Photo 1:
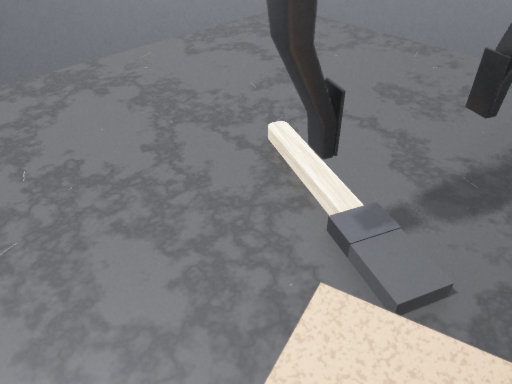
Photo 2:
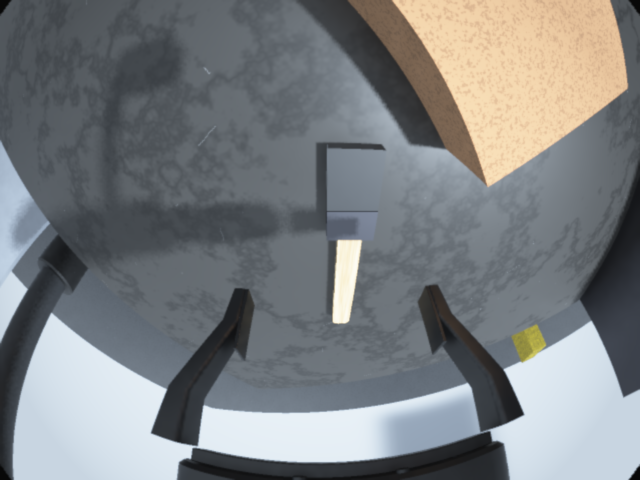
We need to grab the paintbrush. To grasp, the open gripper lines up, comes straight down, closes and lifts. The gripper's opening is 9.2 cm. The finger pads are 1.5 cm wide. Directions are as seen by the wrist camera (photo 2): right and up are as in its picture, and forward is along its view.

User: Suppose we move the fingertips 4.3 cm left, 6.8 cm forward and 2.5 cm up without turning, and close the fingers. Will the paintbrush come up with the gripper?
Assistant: No

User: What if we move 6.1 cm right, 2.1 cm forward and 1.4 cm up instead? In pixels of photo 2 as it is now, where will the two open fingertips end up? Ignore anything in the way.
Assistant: (361, 267) and (483, 262)

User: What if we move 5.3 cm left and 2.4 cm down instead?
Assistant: (174, 329) and (324, 340)
